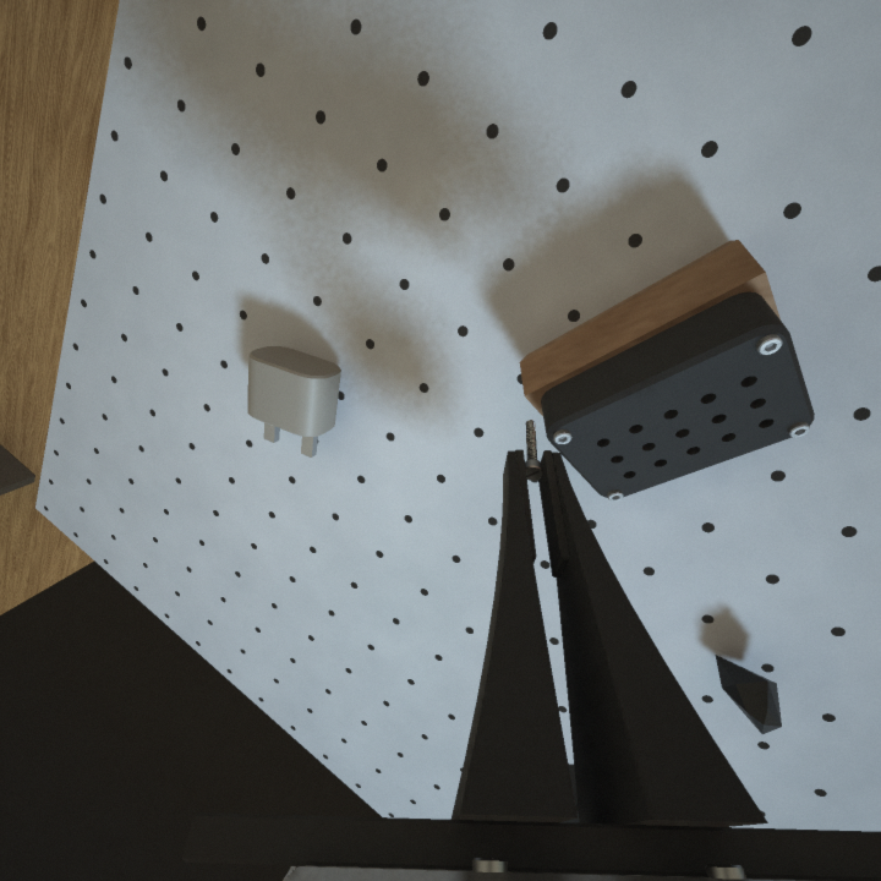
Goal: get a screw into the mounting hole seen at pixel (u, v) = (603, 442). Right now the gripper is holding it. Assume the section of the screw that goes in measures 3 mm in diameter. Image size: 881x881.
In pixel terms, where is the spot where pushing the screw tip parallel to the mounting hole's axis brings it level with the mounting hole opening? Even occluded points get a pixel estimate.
(530, 420)

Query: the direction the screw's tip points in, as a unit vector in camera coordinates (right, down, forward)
[0.12, -0.63, 0.76]

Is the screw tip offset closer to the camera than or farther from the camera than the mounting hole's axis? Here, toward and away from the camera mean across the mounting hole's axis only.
Closer

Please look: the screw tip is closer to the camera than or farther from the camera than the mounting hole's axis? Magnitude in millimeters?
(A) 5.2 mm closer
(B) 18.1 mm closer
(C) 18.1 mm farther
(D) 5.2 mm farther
B

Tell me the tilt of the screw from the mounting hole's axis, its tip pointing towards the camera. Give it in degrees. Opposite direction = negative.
-10

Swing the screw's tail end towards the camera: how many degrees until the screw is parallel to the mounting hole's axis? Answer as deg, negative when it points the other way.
-10

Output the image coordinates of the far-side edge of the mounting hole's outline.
(604, 446)

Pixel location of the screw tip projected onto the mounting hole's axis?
(604, 446)

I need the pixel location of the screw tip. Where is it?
(530, 423)

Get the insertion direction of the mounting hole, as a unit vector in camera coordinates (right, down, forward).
[0.02, -0.75, 0.66]

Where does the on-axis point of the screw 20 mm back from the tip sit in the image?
(532, 466)
